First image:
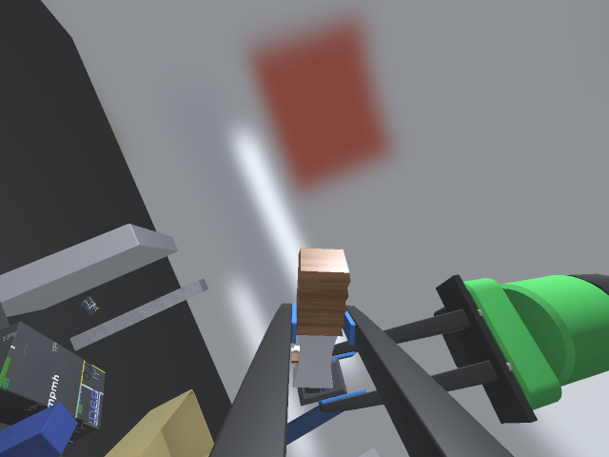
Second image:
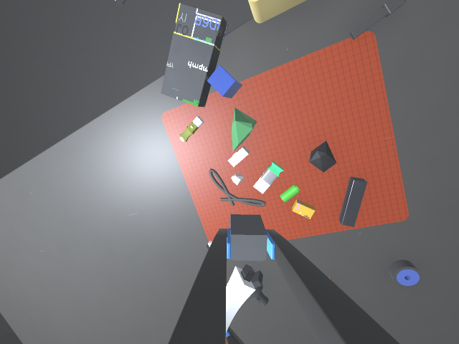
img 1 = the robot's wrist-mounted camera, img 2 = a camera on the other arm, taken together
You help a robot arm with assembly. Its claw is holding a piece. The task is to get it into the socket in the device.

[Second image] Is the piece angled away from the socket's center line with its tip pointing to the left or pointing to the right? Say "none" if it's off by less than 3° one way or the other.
Right

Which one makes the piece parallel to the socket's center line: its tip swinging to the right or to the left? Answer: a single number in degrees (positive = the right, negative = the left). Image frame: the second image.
-30

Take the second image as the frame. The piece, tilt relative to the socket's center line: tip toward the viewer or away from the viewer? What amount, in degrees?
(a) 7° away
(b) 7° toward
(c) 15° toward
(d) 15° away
d

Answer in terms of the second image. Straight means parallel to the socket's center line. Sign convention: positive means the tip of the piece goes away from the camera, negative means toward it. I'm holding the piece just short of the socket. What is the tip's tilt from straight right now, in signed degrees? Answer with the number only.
15

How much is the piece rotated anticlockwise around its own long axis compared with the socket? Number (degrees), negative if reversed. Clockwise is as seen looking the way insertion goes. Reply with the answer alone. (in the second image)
-13

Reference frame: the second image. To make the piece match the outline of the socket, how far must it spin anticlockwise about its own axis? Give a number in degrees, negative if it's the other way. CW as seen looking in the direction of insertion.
13

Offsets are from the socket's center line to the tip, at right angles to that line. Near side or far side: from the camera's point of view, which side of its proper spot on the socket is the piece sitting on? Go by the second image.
Far side

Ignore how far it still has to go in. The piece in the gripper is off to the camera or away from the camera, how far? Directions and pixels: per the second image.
Away from the camera, 3.2 mm.
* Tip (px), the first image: (311, 388)
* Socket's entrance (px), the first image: (316, 387)
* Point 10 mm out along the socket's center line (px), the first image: (317, 386)
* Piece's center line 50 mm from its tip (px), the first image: (319, 305)
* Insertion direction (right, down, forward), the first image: [0.00, 0.53, 0.85]
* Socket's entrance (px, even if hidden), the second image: (250, 247)
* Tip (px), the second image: (250, 268)
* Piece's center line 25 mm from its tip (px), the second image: (228, 302)
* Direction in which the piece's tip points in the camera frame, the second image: [0.54, -0.84, -0.01]
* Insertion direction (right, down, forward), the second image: [0.02, -0.98, -0.21]
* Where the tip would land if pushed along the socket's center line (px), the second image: (251, 244)
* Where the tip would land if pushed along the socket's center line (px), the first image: (311, 390)

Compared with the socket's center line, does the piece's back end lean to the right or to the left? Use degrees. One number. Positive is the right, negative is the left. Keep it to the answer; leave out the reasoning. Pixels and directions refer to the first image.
3

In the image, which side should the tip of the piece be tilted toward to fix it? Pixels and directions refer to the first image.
Right
